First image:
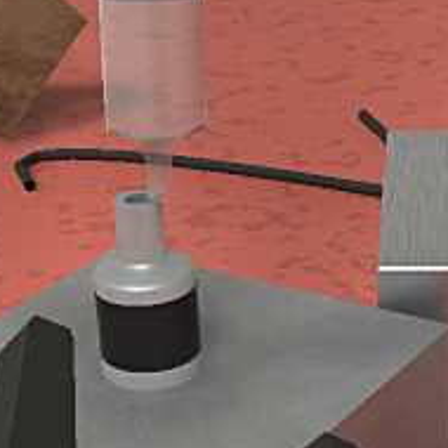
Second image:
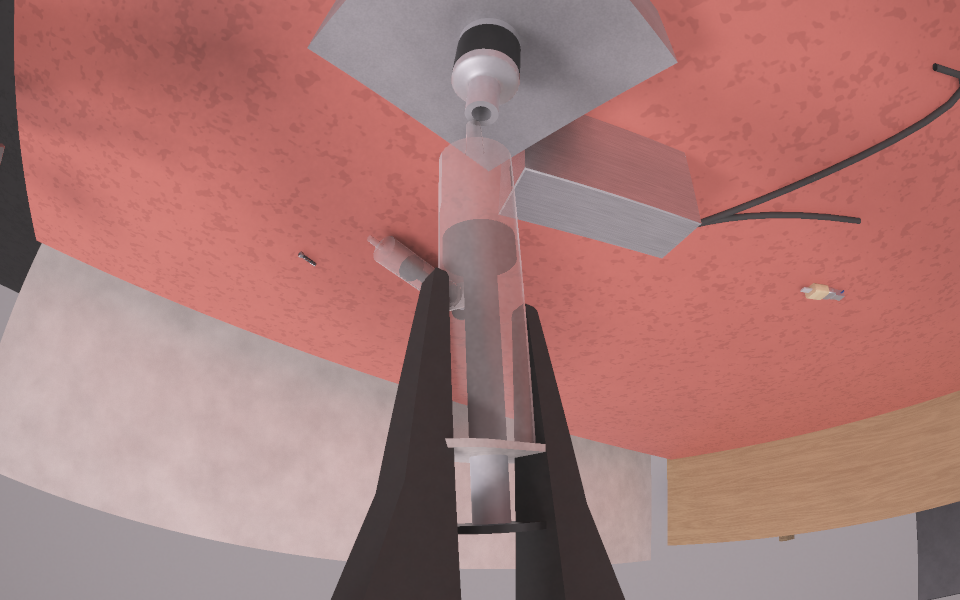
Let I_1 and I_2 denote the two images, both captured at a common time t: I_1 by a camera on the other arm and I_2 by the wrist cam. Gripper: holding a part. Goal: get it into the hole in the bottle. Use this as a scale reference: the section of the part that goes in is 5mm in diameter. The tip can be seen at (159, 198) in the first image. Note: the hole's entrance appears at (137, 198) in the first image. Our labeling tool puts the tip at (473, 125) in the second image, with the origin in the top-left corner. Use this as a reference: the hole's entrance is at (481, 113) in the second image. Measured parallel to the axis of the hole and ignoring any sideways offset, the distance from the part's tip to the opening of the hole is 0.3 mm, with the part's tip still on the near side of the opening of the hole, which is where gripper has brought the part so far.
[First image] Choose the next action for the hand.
Tilt the part's rear end 2.3° to the left and 6.8° toward the viewer, pivoting on its tip. Move the part 0.43 cm to the left and 0.18 cm away from the viewer. Then guide it straight in.
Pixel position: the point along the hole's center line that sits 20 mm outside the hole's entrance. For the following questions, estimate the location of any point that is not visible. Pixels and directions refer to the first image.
(128, 98)
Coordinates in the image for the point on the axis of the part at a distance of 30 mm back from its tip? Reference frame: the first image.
(152, 39)
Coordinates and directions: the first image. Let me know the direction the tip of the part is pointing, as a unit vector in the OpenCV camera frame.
[0.03, 0.93, 0.38]
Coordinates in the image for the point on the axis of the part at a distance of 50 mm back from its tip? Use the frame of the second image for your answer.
(480, 284)
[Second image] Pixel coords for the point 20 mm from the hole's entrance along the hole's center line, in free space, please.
(475, 165)
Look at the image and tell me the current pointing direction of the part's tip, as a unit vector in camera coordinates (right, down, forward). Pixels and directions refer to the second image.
[-0.04, -0.90, 0.43]
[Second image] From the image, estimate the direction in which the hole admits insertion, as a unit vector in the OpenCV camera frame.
[0.07, -0.88, 0.47]
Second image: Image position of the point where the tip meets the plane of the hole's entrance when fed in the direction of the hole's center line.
(473, 124)
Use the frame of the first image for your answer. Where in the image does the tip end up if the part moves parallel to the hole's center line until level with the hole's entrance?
(159, 200)
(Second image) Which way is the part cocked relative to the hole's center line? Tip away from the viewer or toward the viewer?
toward
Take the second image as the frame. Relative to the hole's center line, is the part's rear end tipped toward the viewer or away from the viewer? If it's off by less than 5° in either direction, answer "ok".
ok
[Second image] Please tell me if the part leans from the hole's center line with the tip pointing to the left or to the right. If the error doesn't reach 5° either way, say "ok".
left
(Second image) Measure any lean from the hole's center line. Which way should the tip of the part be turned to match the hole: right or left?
Right
